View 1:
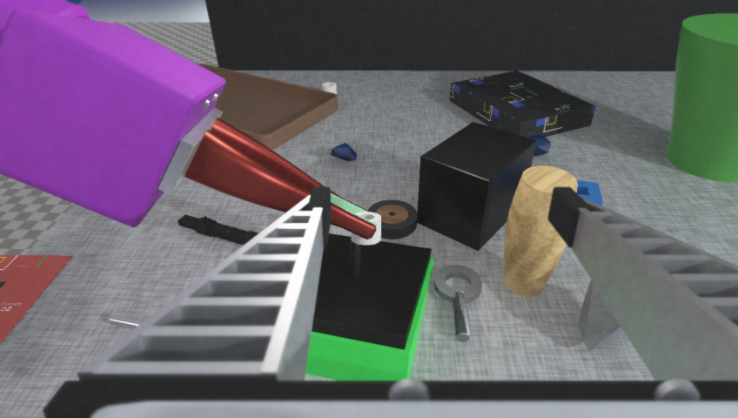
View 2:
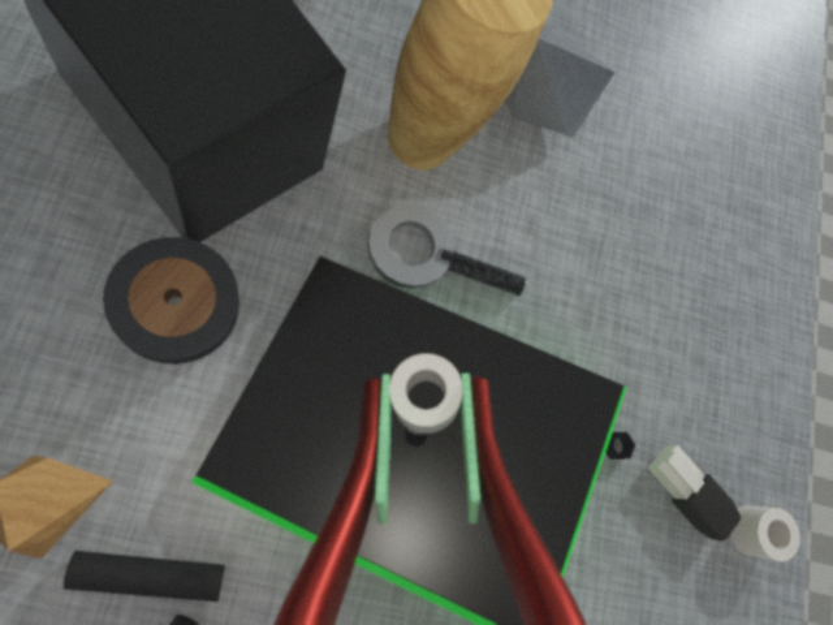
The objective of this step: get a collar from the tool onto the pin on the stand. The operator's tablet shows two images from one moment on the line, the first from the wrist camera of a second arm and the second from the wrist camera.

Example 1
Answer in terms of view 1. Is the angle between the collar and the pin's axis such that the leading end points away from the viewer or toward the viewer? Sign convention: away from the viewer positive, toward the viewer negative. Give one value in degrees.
-1.5
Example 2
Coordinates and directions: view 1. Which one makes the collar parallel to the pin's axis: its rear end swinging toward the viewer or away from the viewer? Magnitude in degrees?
1.5° toward
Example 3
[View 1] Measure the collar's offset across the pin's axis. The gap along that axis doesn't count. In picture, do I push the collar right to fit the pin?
No
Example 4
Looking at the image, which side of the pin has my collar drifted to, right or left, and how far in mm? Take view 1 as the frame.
Right, 6 mm
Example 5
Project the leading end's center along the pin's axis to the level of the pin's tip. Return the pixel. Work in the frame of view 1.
(365, 242)
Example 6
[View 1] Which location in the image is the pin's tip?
(356, 241)
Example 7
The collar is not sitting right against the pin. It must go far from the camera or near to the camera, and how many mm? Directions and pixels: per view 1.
Far from the camera, by 1 mm.
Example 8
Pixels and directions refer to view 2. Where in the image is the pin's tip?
(417, 421)
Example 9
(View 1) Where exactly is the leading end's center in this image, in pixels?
(365, 239)
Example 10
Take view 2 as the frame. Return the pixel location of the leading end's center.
(426, 399)
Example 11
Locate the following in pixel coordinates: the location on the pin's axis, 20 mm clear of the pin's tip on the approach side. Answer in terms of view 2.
(419, 406)
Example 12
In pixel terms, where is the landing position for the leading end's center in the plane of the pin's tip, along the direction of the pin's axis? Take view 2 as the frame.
(425, 401)
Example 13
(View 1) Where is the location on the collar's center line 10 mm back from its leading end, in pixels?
(366, 223)
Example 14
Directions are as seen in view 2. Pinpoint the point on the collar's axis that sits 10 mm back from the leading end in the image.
(426, 392)
